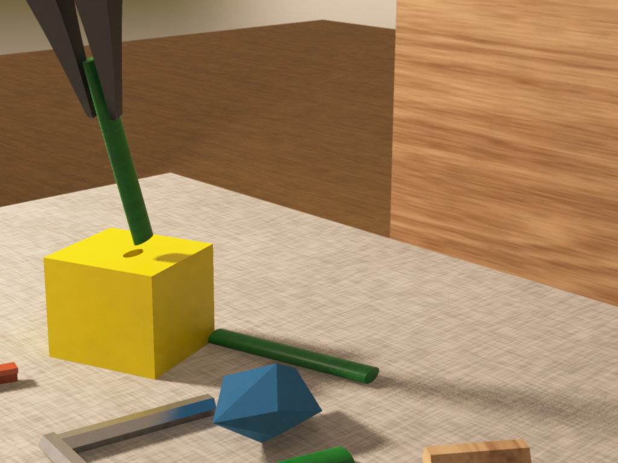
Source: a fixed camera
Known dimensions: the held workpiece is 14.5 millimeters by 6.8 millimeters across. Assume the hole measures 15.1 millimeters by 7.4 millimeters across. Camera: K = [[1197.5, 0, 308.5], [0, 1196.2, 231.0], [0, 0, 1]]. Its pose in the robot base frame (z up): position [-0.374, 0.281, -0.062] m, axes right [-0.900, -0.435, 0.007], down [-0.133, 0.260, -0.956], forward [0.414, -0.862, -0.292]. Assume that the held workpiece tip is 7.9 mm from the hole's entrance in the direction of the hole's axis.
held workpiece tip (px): (143, 239)
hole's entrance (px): (133, 253)
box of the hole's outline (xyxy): [122, 248, 144, 257]
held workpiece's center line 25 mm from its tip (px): (130, 191)
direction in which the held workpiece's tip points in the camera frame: [0.21, 0.91, 0.35]
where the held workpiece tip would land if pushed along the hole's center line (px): (144, 254)

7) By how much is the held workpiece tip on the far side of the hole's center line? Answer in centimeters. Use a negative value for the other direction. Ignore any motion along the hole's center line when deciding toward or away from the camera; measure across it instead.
-0.3

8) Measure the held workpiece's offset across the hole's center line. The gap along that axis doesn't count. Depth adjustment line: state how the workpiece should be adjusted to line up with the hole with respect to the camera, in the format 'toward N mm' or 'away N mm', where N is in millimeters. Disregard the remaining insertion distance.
away 3 mm

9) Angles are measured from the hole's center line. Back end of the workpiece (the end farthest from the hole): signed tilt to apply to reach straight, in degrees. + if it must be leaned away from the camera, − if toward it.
2°

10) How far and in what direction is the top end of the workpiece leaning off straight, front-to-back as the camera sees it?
2° toward the camera

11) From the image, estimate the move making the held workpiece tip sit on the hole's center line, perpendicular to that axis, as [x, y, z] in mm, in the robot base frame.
[6.0, 0.3, 0.0]

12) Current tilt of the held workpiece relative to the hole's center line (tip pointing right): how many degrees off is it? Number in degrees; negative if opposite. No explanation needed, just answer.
13

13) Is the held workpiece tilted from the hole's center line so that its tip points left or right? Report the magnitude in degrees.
13° right

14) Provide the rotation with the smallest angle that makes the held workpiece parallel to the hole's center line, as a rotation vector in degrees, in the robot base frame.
[9, -9, 0]

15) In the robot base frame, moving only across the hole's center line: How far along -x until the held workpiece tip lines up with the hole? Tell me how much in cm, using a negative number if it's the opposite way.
-0.6

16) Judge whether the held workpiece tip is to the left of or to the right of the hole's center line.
right

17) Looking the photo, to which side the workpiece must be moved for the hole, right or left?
Left
